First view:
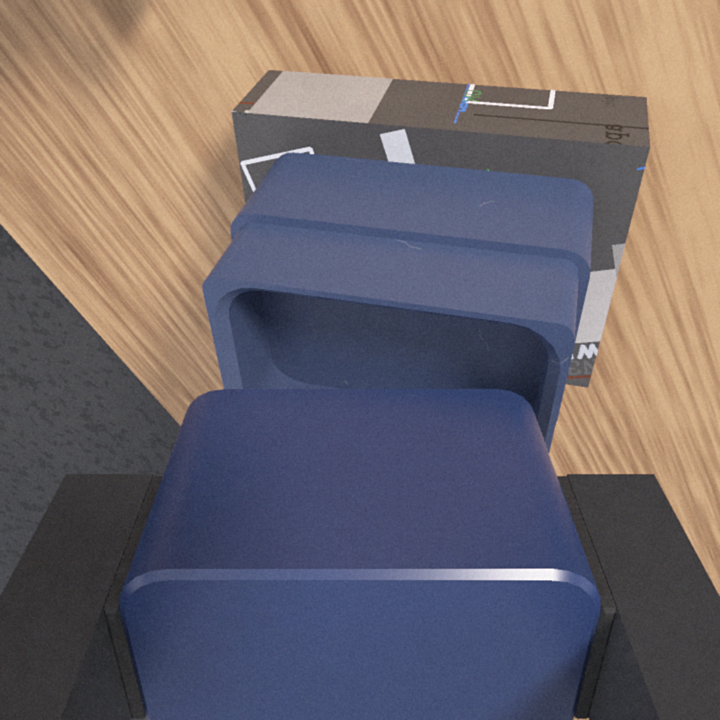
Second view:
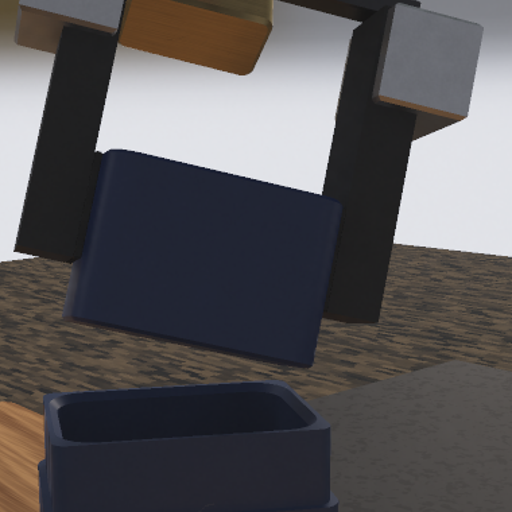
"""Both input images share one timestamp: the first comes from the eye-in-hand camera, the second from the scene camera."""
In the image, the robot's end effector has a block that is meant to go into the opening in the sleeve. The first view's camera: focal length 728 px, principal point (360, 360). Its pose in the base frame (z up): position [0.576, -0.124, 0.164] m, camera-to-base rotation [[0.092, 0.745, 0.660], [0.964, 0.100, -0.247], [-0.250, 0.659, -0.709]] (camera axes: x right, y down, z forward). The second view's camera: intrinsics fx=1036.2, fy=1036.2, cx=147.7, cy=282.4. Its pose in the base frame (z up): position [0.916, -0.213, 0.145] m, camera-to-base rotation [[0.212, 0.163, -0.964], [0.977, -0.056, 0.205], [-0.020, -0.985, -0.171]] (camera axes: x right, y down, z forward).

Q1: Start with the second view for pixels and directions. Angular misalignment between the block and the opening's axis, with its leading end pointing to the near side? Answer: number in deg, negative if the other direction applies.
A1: 14
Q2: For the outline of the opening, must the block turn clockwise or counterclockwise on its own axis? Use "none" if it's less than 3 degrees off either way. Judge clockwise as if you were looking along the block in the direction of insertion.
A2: none
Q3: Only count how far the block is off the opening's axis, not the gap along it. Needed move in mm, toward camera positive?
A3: -3.2 mm
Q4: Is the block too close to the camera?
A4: Yes.
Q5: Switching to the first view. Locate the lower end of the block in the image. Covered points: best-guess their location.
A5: (359, 475)
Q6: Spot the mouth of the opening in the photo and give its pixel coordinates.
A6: (379, 392)
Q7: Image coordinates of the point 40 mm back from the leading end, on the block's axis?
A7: (359, 674)
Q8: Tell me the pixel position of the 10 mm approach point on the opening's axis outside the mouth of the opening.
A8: (366, 430)
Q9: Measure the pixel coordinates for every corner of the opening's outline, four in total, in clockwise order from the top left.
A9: (218, 291), (554, 338), (525, 483), (246, 432)
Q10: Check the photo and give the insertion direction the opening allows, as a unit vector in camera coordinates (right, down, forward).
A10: [0.25, -0.66, 0.71]
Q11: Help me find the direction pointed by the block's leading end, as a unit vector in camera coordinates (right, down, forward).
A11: [0.00, -0.51, 0.86]
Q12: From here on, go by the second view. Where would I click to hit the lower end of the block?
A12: (182, 344)
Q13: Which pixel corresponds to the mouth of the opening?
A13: (178, 409)
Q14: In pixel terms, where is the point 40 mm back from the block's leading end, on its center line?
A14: (214, 185)
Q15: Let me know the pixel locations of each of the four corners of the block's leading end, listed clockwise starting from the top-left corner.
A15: (62, 320), (75, 320), (315, 369), (272, 364)
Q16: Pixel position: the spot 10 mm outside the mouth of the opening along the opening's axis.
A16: (178, 371)
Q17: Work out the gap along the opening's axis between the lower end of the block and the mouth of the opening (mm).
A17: 17.6 mm
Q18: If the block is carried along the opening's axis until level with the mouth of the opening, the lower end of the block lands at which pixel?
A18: (183, 413)
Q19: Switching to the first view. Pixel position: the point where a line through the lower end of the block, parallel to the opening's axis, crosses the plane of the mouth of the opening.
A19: (382, 404)
